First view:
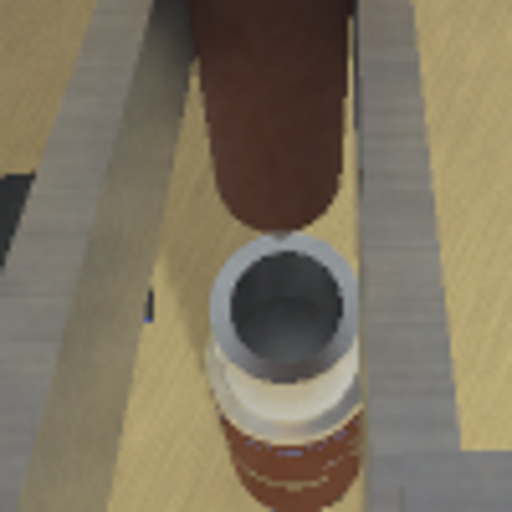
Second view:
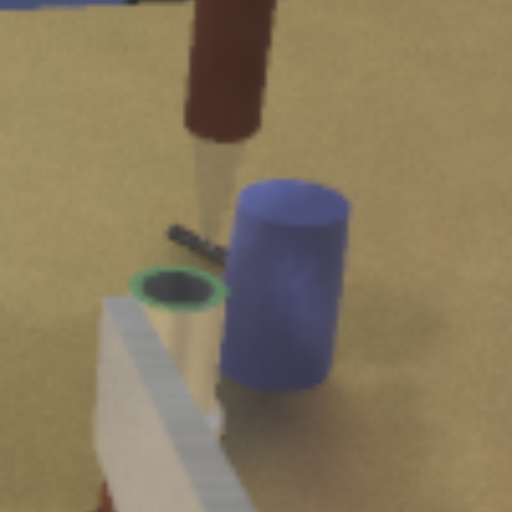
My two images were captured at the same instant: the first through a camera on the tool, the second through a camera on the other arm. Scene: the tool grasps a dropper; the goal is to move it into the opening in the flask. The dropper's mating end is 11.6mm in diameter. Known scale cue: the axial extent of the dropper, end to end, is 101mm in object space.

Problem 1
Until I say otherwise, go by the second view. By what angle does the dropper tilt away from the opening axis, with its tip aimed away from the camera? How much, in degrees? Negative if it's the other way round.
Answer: 1

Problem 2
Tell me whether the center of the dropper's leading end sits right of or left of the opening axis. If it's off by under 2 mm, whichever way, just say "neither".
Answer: Right

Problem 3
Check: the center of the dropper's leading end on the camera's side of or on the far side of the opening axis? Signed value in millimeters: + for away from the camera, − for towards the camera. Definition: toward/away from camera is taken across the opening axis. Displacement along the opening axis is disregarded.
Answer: 5.9

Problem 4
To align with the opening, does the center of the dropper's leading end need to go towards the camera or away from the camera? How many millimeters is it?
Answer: 5.9 mm towards
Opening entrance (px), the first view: [286, 306]
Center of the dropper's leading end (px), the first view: [281, 232]
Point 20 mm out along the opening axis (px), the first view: [282, 266]
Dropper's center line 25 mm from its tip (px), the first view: [278, 173]
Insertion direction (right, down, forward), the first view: [-0.04, 0.42, 0.90]
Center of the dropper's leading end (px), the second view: [207, 246]
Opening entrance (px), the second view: [177, 288]
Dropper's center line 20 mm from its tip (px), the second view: [218, 153]
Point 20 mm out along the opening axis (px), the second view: [186, 195]
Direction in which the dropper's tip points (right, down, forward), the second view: [0.00, 0.84, 0.54]
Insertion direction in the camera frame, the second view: [0.00, 0.85, 0.53]
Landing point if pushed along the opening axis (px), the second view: [204, 276]
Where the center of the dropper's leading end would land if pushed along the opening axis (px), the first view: [282, 247]

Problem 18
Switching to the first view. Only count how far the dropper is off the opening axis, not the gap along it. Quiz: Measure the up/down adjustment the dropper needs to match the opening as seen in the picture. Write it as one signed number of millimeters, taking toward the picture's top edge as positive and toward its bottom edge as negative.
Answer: -7.7 mm

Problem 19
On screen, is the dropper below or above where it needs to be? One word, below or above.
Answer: above
